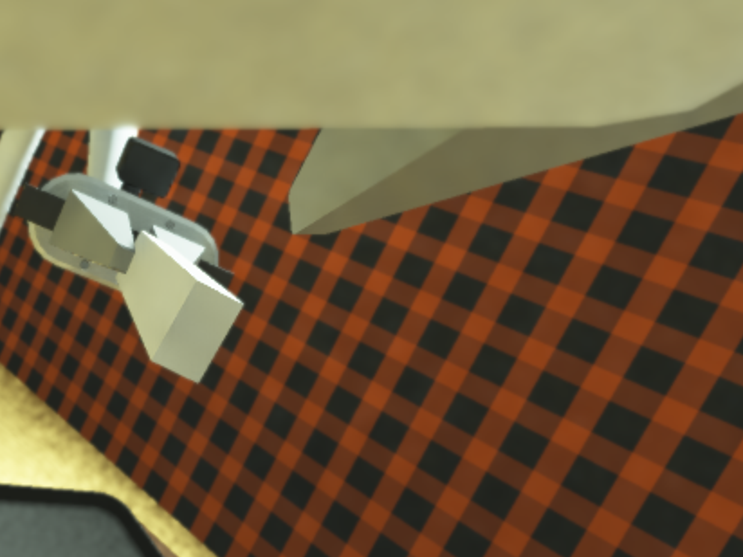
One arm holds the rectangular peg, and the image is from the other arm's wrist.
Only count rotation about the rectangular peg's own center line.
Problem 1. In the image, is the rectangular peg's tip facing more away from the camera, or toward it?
toward
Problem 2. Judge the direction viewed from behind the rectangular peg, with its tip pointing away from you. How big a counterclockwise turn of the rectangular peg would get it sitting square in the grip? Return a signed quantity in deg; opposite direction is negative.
-5
